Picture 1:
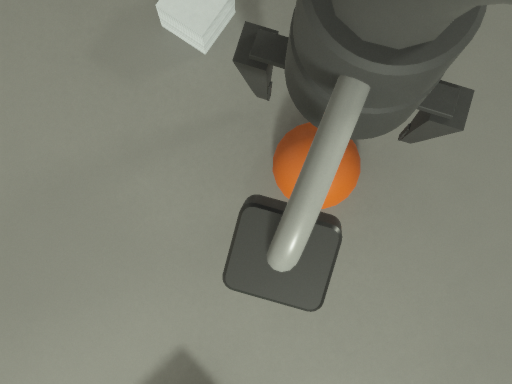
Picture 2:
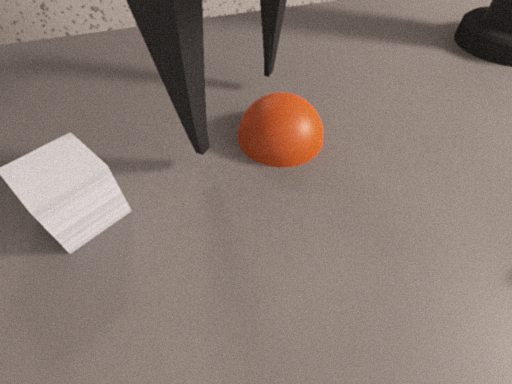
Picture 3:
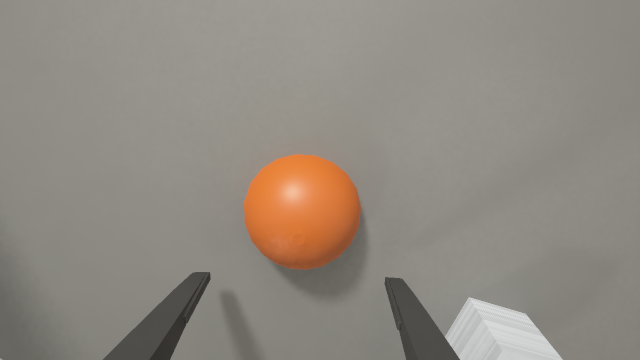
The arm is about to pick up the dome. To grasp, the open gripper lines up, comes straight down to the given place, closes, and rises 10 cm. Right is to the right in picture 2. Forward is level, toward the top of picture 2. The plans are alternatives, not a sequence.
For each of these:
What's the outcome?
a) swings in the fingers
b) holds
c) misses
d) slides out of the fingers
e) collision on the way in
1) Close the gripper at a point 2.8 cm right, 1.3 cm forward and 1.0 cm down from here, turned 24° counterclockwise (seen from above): e
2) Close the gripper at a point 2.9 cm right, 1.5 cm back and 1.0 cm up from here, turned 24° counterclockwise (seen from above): d
